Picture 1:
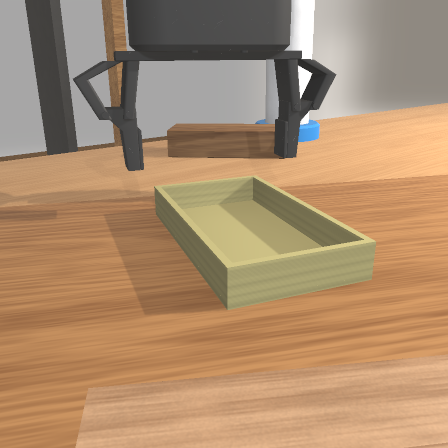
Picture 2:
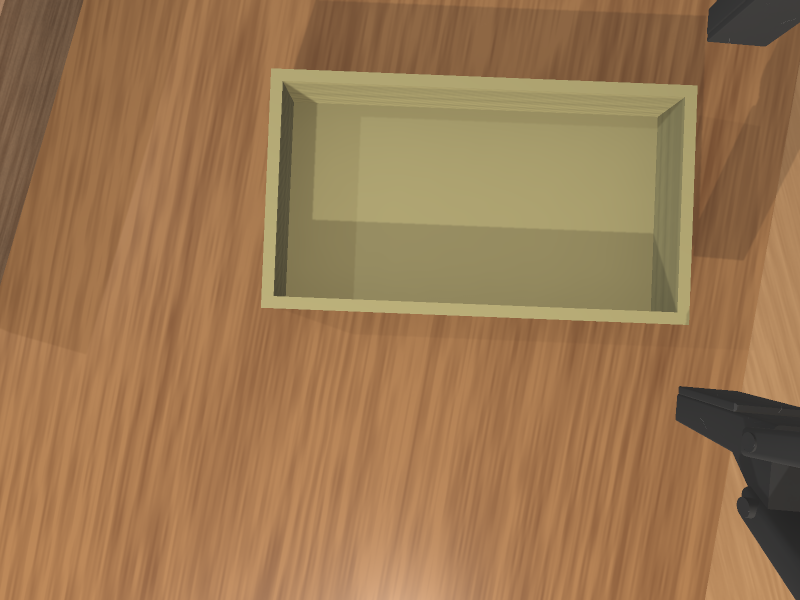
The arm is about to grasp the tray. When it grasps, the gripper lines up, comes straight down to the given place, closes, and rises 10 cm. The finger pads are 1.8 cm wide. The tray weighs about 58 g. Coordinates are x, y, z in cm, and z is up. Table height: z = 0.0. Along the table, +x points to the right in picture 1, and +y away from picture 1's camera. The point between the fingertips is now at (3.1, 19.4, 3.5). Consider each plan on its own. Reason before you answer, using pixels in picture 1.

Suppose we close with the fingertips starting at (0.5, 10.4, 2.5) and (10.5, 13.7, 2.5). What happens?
Open fingertips: (163, 215) and (329, 196)
Their height above the table: 2.5 cm
Way in: clear.
Between the pads: nothing. They close 0.4 cm short of it.
Answer: The fingers miss it, and close on air.

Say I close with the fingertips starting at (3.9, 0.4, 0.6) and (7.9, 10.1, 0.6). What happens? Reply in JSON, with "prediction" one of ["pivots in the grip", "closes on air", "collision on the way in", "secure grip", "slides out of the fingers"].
Open fingertips: (224, 356) and (294, 247)
Their height above the table: 0.6 cm
Way in: clear.
The fingers overlap it by 1.5 cm from their tips.
Width at the pads: 2.1 cm
Once gripped, the pads press on it head-on.
Weight: about 58 g
Center of mass: (245, 231), 7.1 cm horizontally from the middle of where it's gripped
The pads can hold that.
Answer: {"prediction": "secure grip"}
